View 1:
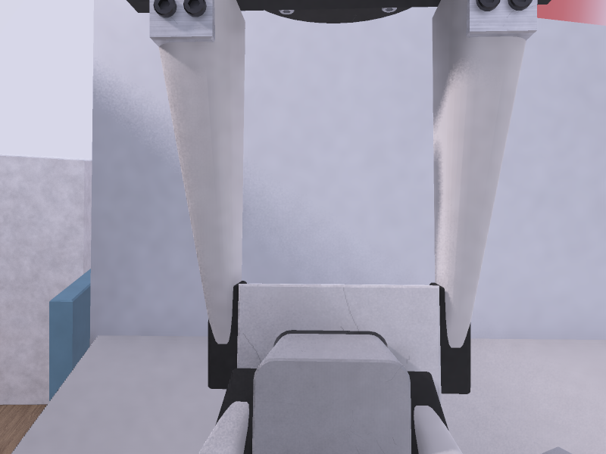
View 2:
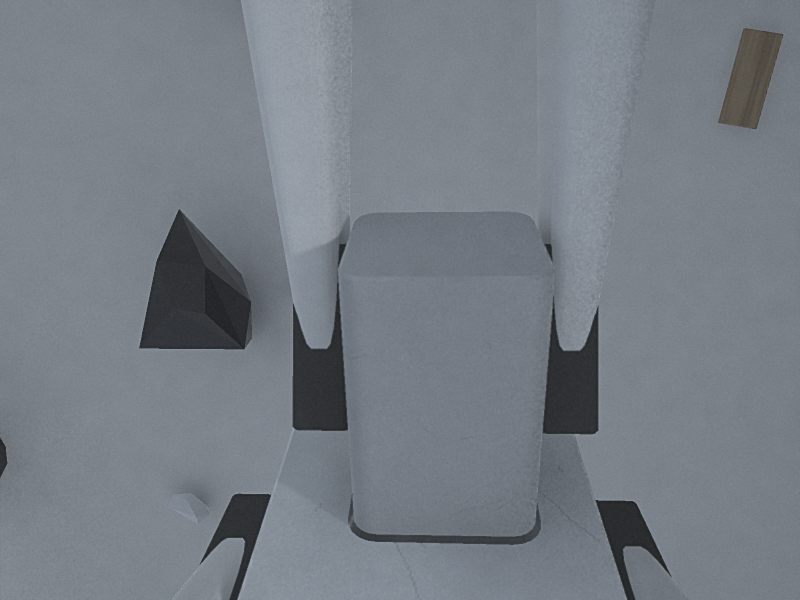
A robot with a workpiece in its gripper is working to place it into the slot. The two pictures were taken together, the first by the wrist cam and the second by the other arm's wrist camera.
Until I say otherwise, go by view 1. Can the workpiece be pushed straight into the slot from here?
Yes. It's lined up and straight, so guide it straight in.

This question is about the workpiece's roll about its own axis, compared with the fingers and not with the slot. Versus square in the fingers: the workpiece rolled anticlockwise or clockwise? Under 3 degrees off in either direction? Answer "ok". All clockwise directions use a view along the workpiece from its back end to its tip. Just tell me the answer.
ok
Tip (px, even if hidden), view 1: (330, 389)
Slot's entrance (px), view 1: (330, 389)
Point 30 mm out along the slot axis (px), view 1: (330, 418)
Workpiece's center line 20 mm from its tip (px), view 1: (330, 407)
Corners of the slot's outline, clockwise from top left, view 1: (273, 329), (388, 331), (389, 451), (271, 447)
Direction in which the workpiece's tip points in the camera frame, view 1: [0.05, 0.10, 0.99]
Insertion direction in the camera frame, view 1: [0.05, 0.10, 0.99]
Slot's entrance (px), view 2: (443, 477)
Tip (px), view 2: (443, 476)
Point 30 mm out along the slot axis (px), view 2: (444, 329)
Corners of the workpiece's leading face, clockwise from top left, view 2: (369, 428), (515, 429), (535, 537), (354, 534)
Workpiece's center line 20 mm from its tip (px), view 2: (443, 381)
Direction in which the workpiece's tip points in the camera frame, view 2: [0.02, 0.91, 0.41]
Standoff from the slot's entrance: 0.3 mm
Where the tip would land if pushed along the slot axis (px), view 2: (443, 477)
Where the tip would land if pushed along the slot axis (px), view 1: (330, 388)
